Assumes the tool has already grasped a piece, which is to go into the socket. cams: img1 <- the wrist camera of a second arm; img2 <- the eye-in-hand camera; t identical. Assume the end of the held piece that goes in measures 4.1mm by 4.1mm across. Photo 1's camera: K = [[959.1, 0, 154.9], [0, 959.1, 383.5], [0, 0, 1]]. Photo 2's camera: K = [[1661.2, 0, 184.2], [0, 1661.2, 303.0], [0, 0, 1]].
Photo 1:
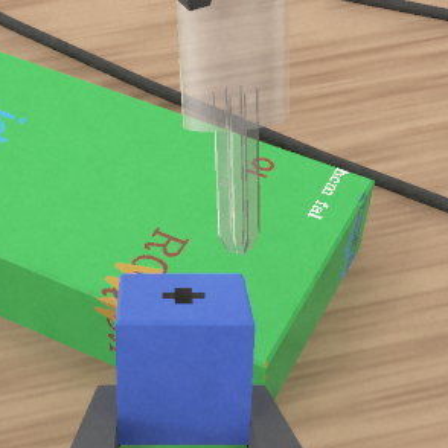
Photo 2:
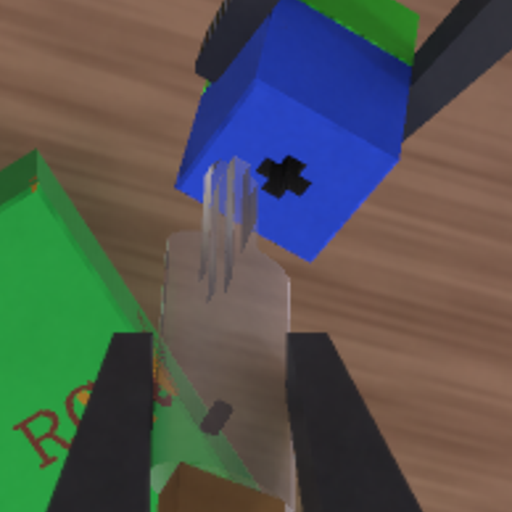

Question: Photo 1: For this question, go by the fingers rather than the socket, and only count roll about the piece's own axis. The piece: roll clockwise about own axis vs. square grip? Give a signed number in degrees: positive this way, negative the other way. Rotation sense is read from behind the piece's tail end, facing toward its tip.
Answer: +26

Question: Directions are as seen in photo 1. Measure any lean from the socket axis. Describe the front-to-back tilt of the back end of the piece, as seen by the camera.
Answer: Leaning toward the camera

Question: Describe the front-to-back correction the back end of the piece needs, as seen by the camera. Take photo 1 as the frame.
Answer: Leaning away from the camera

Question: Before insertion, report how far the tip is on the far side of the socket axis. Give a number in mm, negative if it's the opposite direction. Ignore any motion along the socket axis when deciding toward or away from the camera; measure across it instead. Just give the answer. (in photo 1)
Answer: -2.2

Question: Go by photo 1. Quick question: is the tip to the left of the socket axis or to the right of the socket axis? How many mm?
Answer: right, 5.8 mm

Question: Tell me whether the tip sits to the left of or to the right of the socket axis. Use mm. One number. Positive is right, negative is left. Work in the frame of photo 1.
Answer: +5.8
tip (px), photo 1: (239, 249)
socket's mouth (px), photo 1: (183, 295)
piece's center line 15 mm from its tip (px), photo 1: (235, 107)
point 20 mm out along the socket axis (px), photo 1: (186, 106)
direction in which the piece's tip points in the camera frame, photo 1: [0.07, 0.81, 0.58]
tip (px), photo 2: (231, 169)
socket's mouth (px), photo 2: (283, 177)
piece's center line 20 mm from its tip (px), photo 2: (227, 315)
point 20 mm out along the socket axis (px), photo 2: (249, 332)
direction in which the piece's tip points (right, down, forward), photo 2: [0.04, -0.59, 0.80]
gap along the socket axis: 6.1 mm
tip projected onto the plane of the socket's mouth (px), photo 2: (242, 125)
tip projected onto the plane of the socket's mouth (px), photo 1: (237, 304)

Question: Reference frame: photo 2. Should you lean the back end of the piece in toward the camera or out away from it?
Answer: away

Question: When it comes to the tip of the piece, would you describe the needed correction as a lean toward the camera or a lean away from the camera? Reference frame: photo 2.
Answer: Toward

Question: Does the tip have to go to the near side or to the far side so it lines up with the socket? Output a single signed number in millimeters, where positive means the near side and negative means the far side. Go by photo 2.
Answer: -4.3
